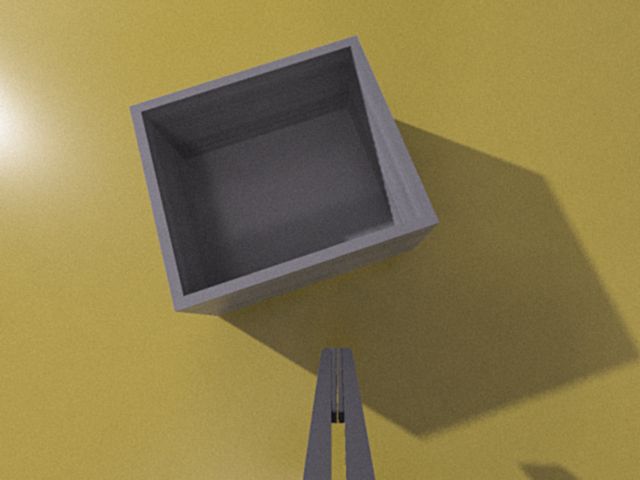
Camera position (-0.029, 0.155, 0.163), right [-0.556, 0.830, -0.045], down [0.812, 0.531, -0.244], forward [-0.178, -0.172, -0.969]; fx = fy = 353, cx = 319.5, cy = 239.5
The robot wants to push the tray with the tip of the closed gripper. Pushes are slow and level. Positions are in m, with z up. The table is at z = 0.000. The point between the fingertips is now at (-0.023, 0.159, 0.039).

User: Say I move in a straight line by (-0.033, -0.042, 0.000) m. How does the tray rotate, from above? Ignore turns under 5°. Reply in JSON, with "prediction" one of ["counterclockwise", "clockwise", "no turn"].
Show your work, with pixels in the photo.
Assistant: The push goes from (336, 353) to (289, 209).
In the photo, it goes mostly up.
The center of mass is at (284, 188). Projected to the push's height, it's at (276, 166).
The push's line passes through the center of mass.
Pushing up, through the center of mass, slides it with almost no turn.
Answer: {"prediction": "no turn"}

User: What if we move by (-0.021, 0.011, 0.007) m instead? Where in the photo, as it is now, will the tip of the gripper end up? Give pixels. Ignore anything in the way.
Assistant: (400, 317)
